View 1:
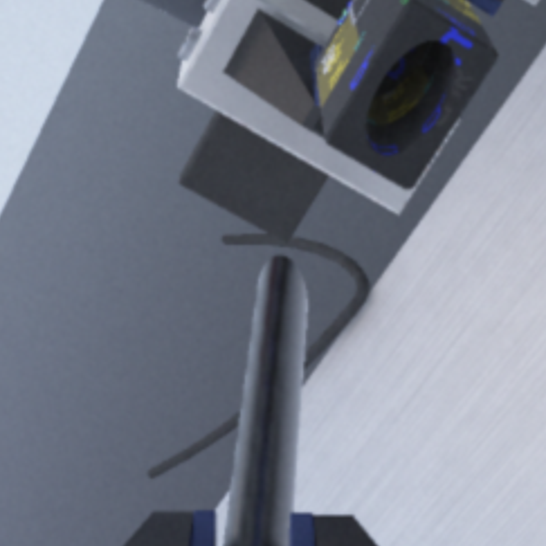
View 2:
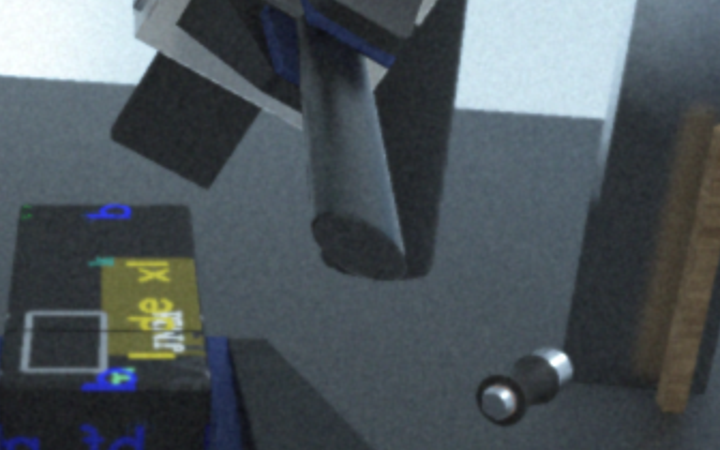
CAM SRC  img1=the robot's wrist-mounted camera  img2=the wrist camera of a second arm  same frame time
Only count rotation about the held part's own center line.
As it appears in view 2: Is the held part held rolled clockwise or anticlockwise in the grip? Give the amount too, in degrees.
4° clockwise

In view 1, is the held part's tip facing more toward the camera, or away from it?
away
